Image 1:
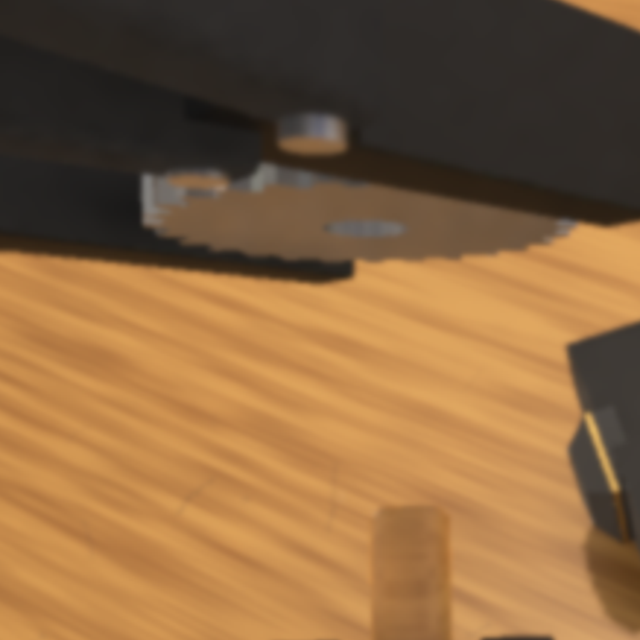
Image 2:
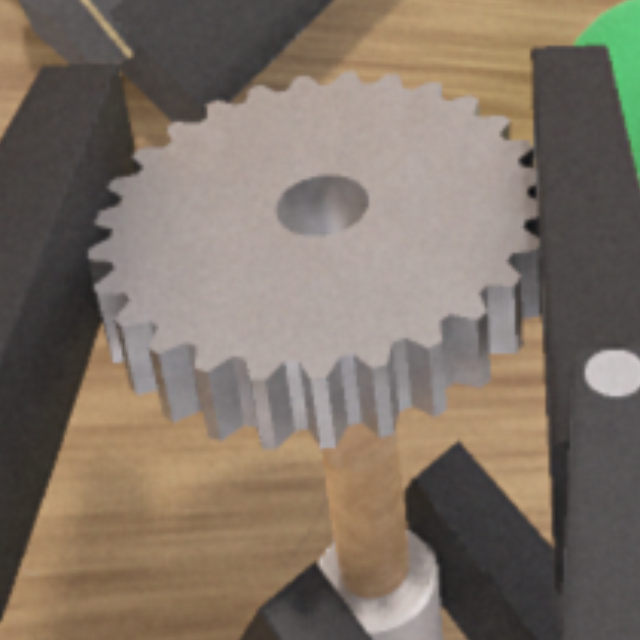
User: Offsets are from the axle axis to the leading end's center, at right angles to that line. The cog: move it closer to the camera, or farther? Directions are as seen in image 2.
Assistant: Farther
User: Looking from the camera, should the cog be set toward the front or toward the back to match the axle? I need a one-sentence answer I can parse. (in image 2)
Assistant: It should be set toward the back.
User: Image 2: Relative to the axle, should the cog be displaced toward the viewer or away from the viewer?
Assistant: Away from the viewer
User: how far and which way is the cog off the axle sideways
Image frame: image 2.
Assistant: 0.9 mm left
